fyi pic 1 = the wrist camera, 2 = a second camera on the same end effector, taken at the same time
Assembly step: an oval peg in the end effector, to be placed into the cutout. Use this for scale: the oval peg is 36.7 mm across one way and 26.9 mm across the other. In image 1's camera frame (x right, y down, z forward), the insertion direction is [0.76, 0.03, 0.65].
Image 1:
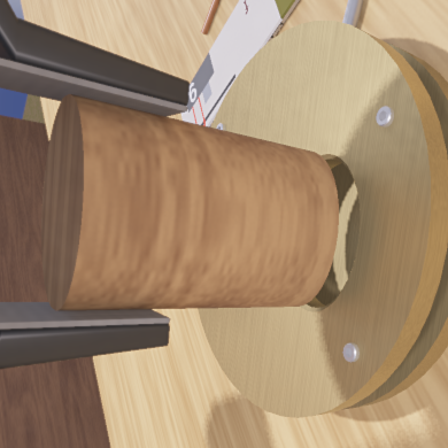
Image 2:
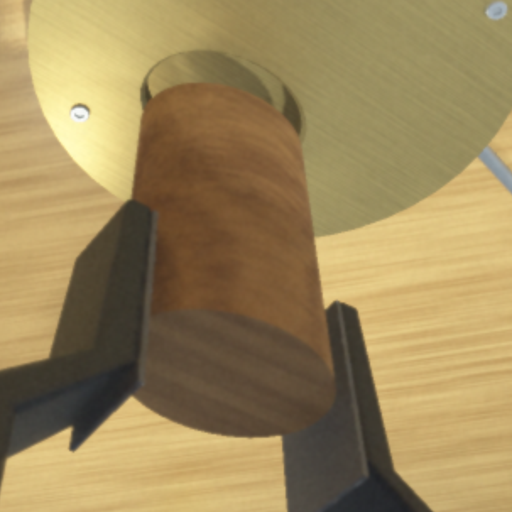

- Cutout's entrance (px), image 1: (317, 233)
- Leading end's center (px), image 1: (300, 229)
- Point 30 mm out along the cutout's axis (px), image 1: (208, 222)
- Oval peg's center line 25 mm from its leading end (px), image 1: (203, 219)
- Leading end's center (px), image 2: (222, 141)
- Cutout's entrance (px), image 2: (224, 113)
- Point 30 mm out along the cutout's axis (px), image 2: (226, 221)
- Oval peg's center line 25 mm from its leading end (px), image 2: (224, 235)
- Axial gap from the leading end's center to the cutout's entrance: 6.8 mm
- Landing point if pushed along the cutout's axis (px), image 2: (222, 119)
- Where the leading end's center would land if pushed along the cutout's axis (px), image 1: (322, 231)

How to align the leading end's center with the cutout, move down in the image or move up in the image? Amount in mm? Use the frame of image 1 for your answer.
0.6 mm down

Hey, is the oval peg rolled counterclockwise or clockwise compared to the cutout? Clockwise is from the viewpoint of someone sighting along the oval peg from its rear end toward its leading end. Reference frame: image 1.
Counterclockwise

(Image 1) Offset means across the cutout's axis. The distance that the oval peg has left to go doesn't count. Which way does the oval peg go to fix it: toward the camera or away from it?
Away from the camera, 1.6 mm.

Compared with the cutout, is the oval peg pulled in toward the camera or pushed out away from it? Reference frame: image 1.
Pulled in

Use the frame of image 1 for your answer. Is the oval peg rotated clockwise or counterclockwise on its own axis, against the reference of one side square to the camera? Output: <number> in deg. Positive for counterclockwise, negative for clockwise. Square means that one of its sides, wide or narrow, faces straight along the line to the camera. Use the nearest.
0

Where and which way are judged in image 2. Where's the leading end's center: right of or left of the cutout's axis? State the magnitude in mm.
0.5 mm left
